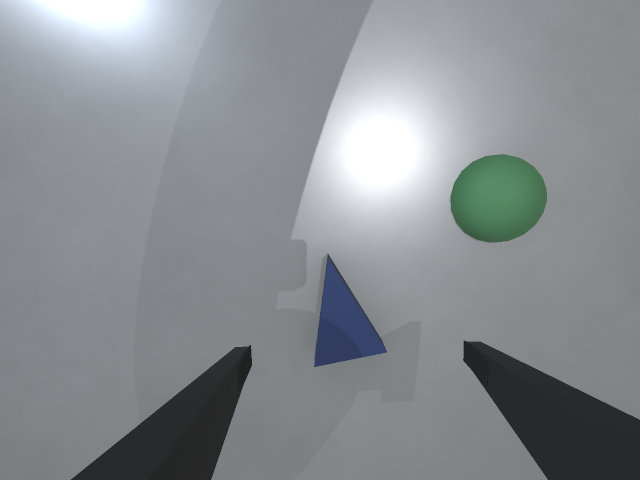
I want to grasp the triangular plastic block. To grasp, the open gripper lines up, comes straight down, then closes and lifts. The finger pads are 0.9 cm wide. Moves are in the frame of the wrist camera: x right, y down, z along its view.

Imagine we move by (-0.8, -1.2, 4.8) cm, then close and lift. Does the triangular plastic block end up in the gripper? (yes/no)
yes

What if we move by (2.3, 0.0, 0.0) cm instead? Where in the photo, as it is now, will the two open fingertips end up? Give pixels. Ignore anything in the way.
(304, 355) and (517, 350)
